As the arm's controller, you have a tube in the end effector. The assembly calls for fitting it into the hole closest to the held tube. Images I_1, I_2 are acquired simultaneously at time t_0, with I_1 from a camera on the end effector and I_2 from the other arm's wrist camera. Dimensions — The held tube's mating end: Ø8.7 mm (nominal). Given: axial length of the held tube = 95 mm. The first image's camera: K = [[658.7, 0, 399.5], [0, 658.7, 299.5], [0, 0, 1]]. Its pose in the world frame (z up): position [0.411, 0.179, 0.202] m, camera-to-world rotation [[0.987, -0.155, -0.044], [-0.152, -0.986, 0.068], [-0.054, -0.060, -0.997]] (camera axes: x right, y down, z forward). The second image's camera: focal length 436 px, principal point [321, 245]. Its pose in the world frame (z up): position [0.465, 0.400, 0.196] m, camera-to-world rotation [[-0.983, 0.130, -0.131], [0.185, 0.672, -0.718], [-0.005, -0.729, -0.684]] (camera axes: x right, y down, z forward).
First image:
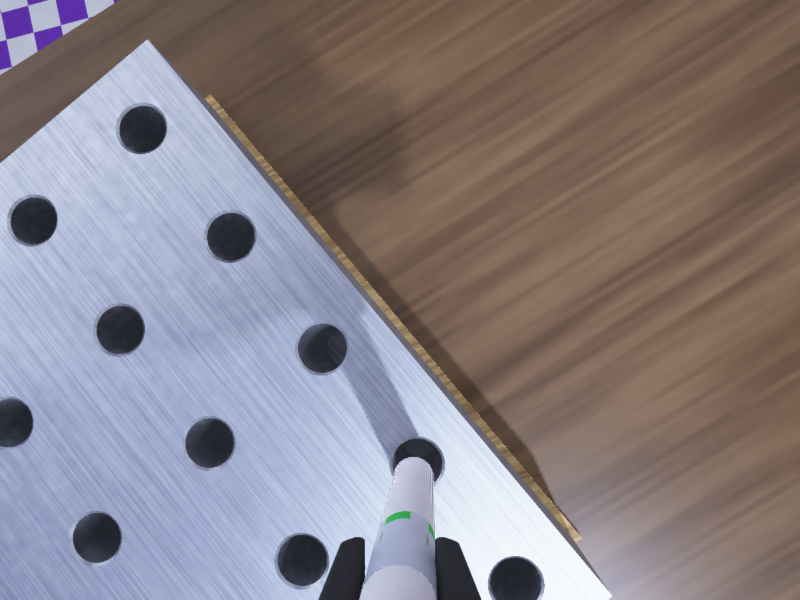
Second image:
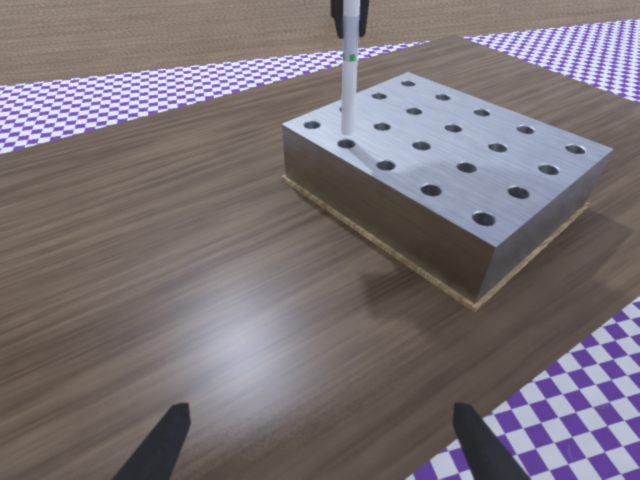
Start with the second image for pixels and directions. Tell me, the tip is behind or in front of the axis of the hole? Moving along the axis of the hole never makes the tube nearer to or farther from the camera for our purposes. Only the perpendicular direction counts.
Behind
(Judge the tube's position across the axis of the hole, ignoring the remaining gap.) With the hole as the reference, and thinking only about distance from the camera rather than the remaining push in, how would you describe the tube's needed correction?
Closer to the camera
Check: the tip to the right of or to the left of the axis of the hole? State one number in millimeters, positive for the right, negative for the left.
0.5
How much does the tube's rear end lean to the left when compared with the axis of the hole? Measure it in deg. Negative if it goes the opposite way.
0
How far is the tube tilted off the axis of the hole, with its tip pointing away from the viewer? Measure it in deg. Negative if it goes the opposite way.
0
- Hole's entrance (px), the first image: [417, 464]
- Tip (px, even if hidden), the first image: [413, 476]
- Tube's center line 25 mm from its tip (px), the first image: [410, 504]
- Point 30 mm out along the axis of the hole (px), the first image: [412, 494]
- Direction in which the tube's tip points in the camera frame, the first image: [0.05, 0.06, 1.00]
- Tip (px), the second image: [347, 132]
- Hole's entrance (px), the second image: [346, 143]
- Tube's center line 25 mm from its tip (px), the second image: [348, 95]
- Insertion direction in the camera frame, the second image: [0.01, 0.73, 0.68]
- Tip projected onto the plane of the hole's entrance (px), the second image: [347, 142]
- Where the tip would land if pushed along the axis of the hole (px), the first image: [414, 469]
